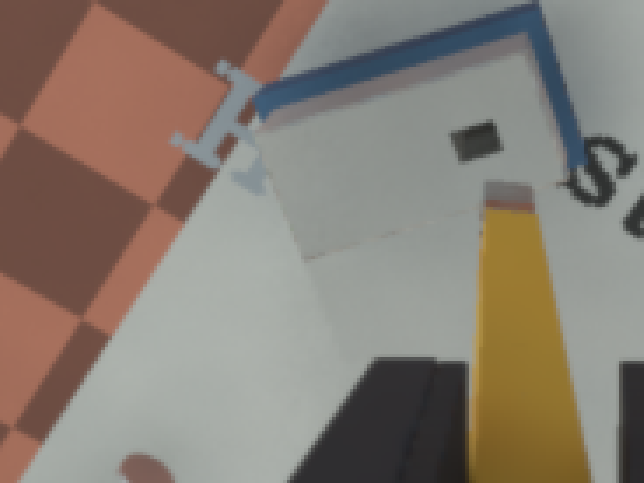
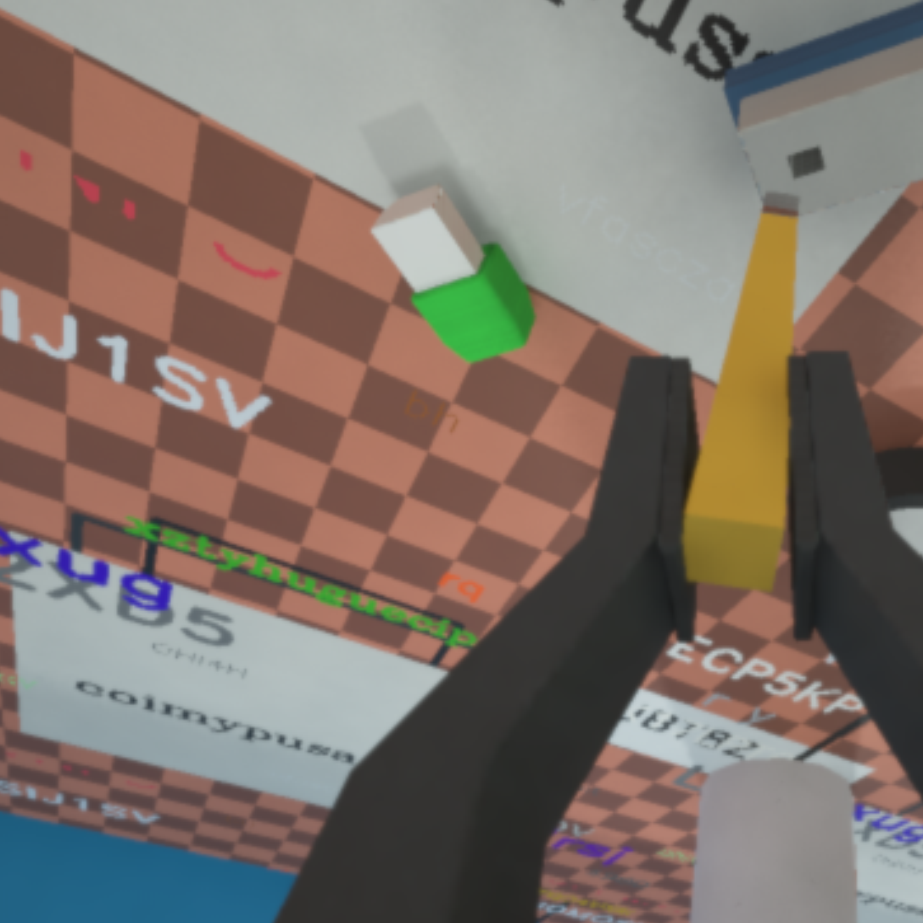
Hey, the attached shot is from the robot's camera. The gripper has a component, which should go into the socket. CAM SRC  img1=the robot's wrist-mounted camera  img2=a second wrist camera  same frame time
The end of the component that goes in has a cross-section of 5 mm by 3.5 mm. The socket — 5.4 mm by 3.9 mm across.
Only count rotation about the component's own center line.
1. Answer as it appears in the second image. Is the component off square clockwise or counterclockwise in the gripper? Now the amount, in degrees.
clockwise, 8 degrees
